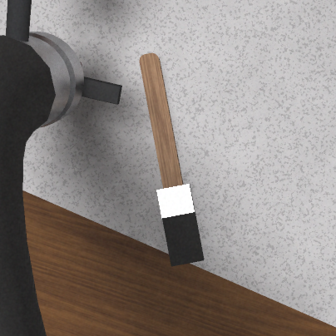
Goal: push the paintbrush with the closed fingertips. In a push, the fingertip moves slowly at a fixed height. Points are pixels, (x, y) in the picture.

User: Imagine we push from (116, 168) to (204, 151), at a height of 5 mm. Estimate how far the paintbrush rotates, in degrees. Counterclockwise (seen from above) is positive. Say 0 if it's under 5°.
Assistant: -24
